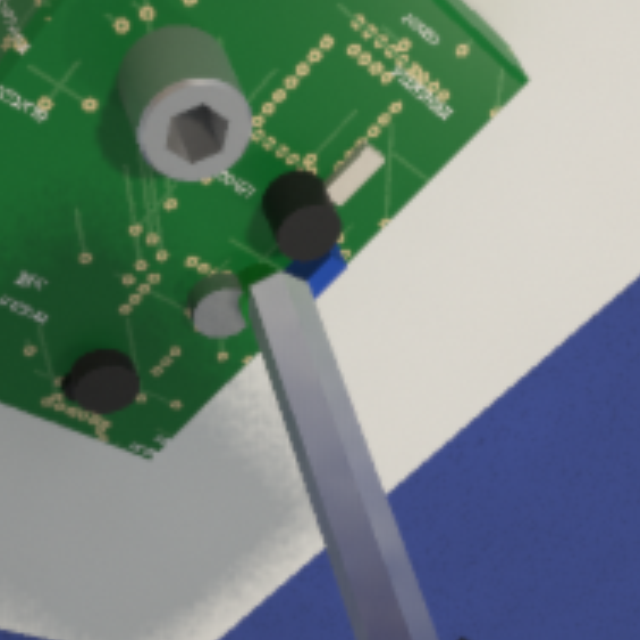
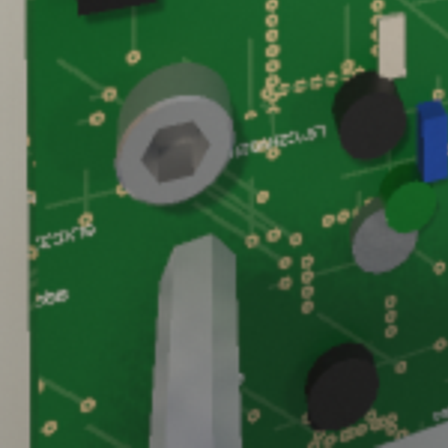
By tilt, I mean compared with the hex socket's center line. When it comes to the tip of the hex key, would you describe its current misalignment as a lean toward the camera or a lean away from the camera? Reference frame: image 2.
Toward
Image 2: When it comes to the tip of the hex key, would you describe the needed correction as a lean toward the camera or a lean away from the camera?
Away
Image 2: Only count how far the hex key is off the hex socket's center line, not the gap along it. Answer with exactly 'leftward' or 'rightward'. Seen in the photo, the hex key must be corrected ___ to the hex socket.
leftward
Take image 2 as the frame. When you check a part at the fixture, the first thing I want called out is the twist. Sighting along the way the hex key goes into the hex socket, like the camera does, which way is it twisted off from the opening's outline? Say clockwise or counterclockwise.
counterclockwise
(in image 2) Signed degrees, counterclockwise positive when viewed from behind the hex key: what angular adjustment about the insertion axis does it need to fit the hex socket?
-7
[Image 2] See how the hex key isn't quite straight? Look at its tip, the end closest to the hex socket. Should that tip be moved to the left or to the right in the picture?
Left
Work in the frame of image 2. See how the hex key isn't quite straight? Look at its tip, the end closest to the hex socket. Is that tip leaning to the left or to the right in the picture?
Right
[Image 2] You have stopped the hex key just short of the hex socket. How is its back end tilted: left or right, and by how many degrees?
Left, 2°
